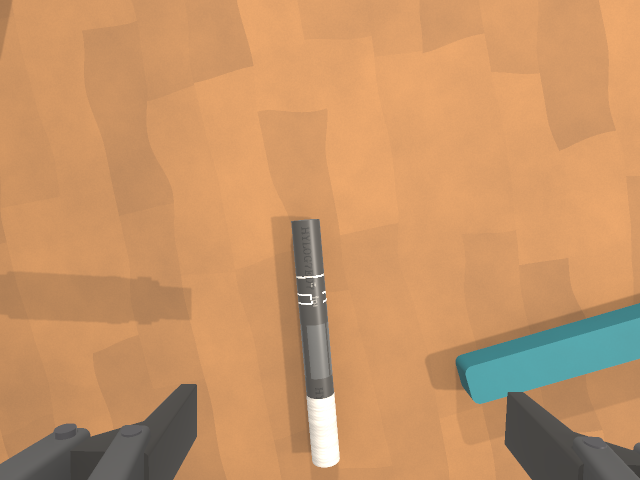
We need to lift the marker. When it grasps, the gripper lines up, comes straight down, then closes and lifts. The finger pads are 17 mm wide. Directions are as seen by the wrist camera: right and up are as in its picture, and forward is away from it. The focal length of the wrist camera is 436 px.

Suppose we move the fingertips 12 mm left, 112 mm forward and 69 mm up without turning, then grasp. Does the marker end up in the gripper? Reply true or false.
true
